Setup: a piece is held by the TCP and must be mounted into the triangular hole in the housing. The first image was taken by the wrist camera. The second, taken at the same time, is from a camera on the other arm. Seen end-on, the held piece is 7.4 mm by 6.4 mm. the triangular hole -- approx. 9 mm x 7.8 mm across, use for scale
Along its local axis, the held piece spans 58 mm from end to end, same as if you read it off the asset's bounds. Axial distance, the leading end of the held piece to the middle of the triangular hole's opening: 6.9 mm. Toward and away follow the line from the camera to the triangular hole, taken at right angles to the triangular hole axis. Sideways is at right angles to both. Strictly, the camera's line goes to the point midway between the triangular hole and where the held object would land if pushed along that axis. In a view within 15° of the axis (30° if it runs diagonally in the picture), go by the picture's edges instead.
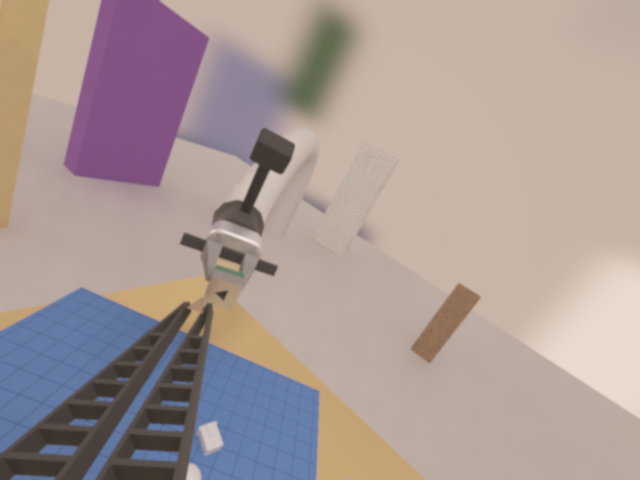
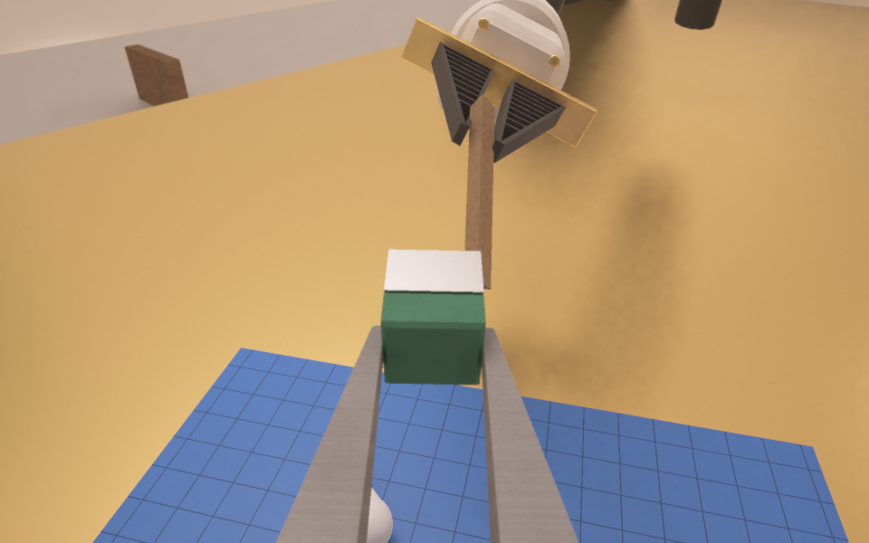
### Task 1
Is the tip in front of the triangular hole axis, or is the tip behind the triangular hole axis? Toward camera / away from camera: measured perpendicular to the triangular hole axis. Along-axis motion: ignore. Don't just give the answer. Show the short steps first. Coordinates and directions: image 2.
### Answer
Image 2: tip at (477, 286), triangular hole at (434, 282)
Image 1: tip at (199, 304), triangular hole at (222, 294)
Let g be the gap along the axis, d the offset away from image 2's camera, and s the offset to the right in image 2
s ≈ 10.8 mm
In image 2 it looks -0.9 mm out along the axis: 0.67 g - 0.74 d + 0.04 s = -0.9
In image 1 it looks 8.1 mm out along the axis: 0.46 g + 0.87 d - 0.19 s = 8.1
Solving: g = 6.9 mm, d = 8.0 mm
Final answer: Behind
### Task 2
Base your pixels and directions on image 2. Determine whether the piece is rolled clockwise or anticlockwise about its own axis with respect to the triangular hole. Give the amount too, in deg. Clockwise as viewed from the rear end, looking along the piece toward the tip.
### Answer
Anticlockwise, 27°
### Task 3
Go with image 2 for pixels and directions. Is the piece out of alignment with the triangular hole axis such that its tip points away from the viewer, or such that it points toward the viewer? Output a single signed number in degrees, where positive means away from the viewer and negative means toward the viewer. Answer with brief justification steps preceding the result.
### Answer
Tip at (477, 286)
50 mm back along its center line: (481, 124)
If it were straight, that would be at (470, 183)
The difference has a component of 68.2 px toward the viewer
At about 2.86 px/mm, that's 68.2 / 2.86 = 23.8 mm
Its rear end leans asin(23.8 / 50) = 28° that way, so its tip points away from the viewer
Final answer: 28
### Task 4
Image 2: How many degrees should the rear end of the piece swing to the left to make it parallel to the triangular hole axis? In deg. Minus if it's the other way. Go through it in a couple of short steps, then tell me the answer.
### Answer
Tip at (477, 286)
50 mm back along its center line: (481, 124)
If it were straight, that would be at (470, 183)
The difference has a component of 10.0 px to the right
At about 3.23 px/mm, that's 10.0 / 3.23 = 3.1 mm
Its rear end leans asin(3.1 / 50) = 4° that way, so its tip points to the left
Final answer: 4
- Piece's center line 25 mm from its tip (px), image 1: (198, 304)
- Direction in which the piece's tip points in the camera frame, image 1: [-0.36, 0.19, 0.91]
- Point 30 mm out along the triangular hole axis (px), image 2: (435, 211)
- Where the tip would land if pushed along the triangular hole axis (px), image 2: (478, 304)
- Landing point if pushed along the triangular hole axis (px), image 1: (201, 299)
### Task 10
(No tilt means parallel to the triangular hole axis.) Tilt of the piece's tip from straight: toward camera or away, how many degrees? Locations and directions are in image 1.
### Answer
Away, 29°
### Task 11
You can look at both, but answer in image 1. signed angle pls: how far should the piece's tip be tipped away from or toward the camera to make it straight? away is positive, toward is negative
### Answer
-29°
